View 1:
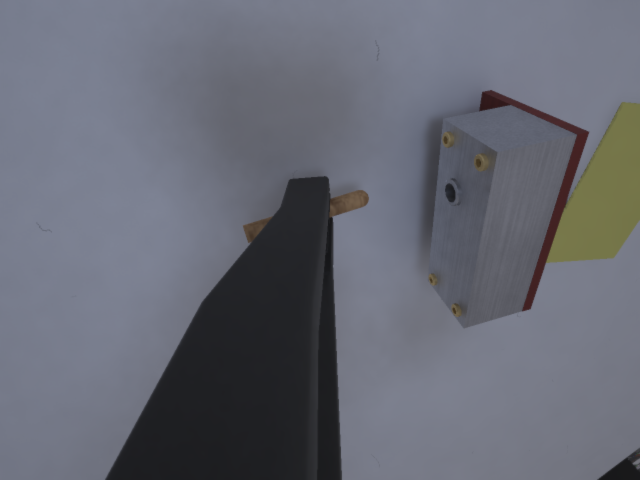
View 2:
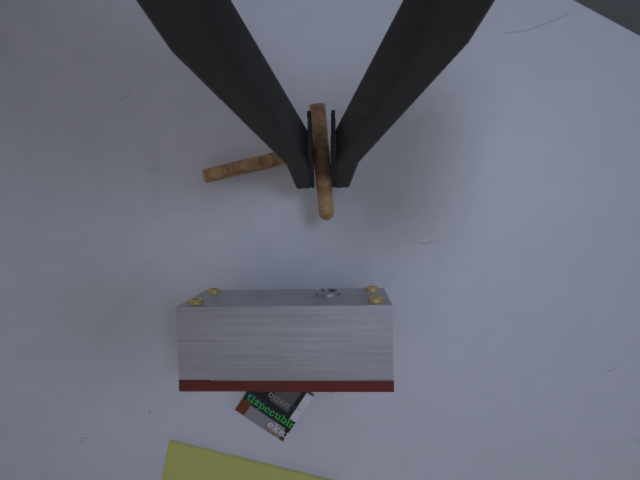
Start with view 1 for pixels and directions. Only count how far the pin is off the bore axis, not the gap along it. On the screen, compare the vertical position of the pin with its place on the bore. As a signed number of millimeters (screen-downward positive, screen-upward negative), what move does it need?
+6 mm
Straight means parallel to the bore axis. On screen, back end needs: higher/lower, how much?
Higher, 4°
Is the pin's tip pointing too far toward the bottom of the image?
No
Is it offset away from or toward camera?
Away
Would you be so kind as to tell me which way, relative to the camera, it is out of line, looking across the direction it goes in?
Away from the camera
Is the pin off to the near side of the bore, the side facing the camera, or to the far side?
far
